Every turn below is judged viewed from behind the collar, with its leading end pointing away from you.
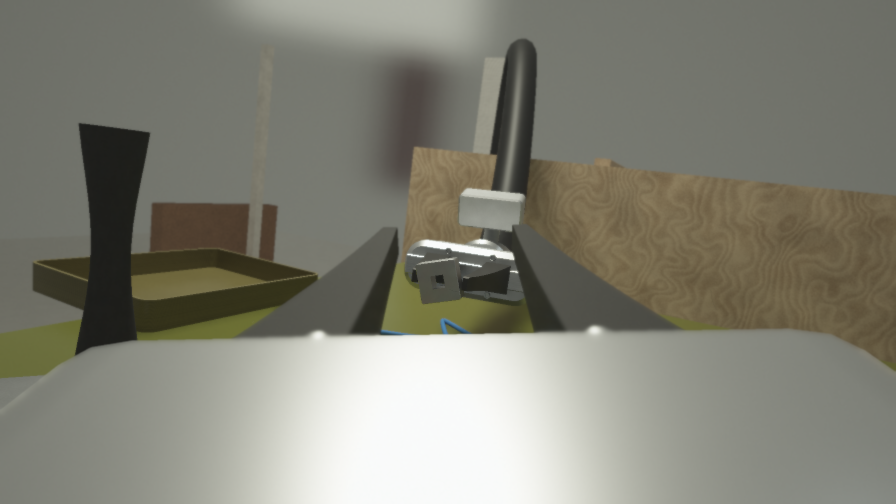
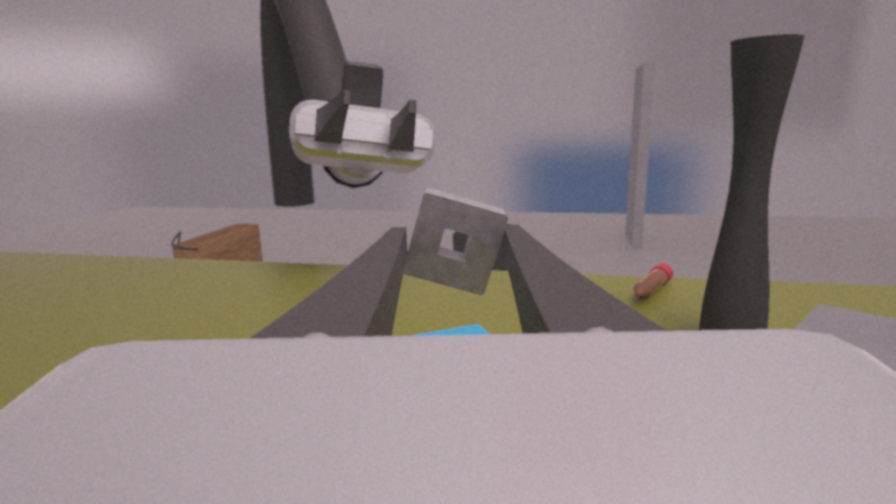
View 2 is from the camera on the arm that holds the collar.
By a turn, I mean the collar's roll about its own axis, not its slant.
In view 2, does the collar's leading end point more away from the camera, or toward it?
away
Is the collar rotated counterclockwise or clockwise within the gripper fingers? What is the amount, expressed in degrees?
17° clockwise
